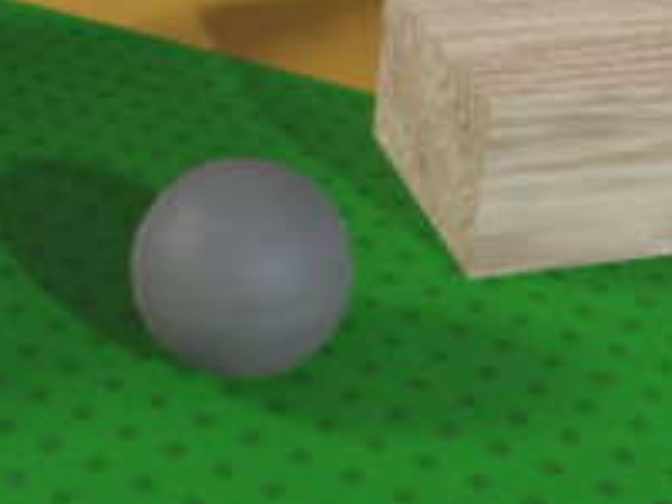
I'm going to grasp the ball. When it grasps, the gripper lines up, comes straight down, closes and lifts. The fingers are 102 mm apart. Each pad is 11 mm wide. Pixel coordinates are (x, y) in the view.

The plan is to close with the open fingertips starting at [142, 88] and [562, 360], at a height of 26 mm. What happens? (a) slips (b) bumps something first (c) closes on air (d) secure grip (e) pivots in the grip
a
